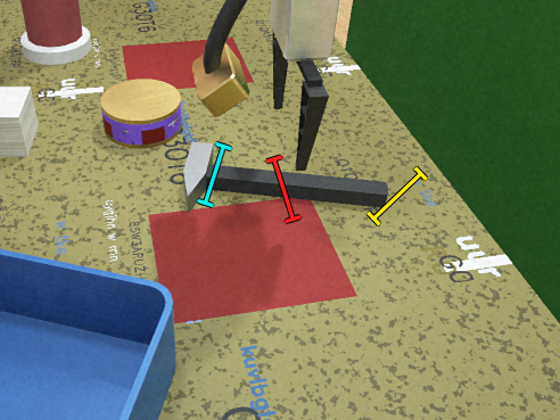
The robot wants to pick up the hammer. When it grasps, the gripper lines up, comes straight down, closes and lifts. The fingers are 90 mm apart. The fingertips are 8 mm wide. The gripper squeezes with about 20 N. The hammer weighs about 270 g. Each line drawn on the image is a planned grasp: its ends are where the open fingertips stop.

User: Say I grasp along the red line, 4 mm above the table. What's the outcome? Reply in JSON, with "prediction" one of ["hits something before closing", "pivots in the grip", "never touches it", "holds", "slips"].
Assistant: {"prediction": "pivots in the grip"}
